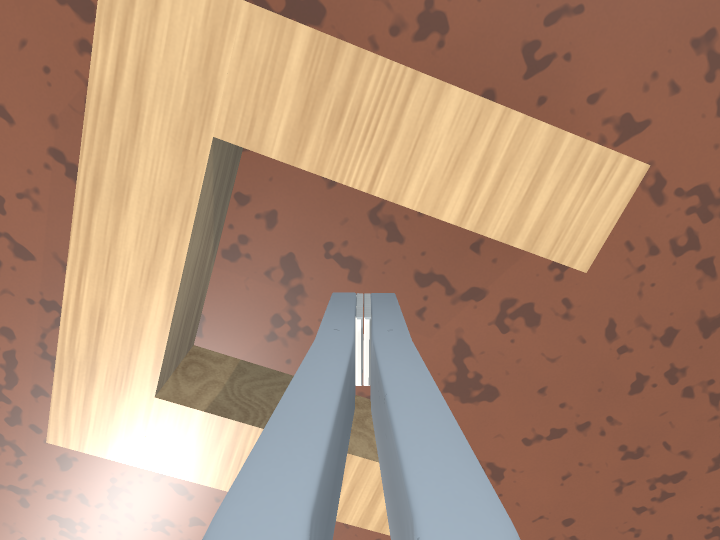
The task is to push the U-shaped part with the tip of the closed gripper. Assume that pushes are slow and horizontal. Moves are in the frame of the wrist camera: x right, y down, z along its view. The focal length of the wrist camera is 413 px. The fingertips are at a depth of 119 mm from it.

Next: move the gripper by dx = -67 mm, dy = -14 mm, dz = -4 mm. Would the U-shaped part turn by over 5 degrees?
No.
